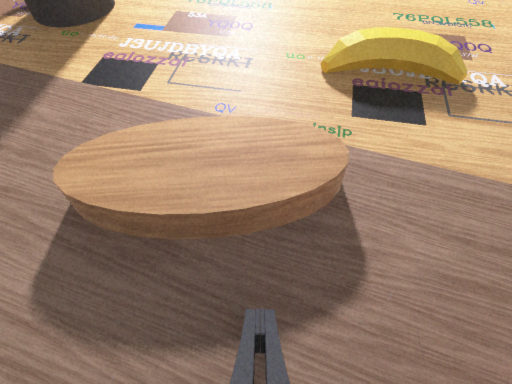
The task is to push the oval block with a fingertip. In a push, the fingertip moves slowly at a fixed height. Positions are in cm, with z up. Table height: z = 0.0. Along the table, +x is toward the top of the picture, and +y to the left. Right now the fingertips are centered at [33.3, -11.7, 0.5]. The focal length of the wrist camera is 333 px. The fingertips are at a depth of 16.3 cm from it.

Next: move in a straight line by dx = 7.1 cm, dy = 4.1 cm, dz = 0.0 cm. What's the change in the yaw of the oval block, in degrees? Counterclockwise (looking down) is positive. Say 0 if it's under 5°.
-16

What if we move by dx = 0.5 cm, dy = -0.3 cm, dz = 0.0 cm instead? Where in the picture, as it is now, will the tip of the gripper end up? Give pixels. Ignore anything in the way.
[265, 306]

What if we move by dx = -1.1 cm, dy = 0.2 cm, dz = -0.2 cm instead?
[255, 341]
